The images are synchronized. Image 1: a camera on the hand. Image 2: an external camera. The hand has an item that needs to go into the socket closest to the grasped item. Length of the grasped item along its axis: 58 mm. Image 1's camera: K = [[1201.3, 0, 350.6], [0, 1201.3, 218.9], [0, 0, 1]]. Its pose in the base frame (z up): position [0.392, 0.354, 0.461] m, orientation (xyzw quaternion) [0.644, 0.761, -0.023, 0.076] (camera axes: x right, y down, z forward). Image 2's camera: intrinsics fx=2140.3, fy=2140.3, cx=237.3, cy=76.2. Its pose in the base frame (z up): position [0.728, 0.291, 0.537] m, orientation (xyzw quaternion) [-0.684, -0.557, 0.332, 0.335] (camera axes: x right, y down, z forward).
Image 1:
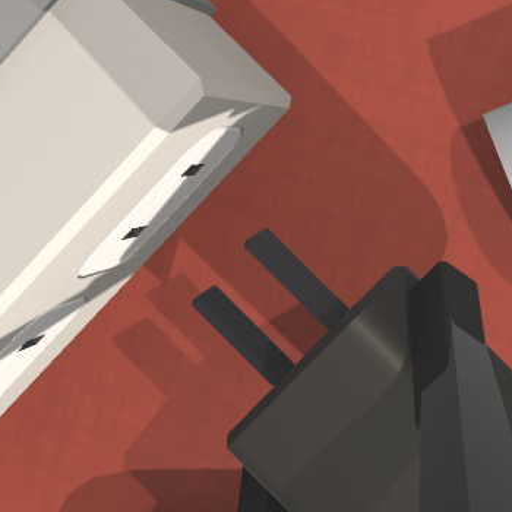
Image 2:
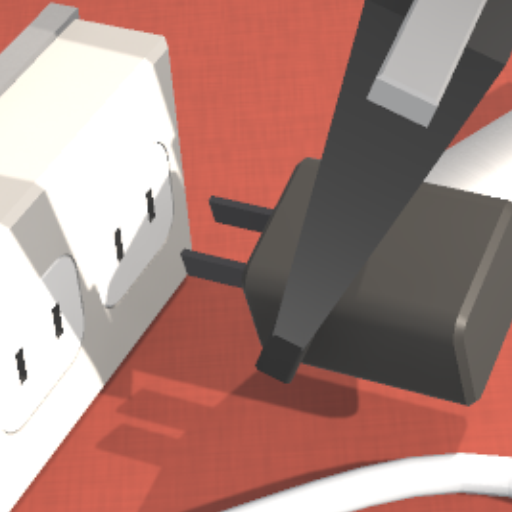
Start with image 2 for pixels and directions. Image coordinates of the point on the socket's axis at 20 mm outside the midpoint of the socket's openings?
[230, 247]
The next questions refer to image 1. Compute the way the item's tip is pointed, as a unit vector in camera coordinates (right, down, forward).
[-0.71, -0.70, 0.06]
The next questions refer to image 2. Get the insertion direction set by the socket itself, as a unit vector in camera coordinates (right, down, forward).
[-0.90, -0.18, 0.40]
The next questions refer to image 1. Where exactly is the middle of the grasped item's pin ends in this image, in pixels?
[227, 264]
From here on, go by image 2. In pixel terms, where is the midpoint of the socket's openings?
[134, 224]
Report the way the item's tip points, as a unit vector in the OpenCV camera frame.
[-0.90, -0.18, 0.40]
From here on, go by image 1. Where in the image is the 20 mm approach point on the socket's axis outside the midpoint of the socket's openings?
[261, 298]
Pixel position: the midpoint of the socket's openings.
[163, 201]
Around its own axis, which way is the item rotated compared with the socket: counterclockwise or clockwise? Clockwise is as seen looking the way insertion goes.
Counterclockwise
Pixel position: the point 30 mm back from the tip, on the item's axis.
[376, 413]
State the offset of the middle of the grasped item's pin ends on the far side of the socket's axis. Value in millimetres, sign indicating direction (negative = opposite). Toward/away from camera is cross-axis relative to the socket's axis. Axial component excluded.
-1.0
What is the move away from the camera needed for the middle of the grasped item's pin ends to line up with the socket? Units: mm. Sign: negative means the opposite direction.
1.0
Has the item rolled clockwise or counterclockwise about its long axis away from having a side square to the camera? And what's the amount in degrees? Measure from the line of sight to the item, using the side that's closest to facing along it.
Counterclockwise, 29°
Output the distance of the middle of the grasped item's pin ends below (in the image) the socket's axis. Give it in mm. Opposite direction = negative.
-0.1
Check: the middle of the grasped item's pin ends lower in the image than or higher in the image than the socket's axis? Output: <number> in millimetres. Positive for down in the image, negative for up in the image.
-0.1
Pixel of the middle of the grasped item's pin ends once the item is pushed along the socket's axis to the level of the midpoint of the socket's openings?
[163, 200]
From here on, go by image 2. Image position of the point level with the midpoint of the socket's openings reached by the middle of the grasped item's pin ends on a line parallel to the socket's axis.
[135, 219]
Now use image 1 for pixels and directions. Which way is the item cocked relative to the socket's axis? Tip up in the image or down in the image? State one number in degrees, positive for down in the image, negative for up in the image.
0
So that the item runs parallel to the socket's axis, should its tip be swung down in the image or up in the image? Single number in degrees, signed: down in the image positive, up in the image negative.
0
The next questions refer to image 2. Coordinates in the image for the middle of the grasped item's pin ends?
[198, 234]
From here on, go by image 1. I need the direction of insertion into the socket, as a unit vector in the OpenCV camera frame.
[-0.71, -0.70, 0.06]
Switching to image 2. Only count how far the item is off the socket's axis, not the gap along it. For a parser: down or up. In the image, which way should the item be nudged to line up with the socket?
down
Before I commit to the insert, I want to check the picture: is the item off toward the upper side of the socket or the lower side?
It's off toward the upper side in the picture.
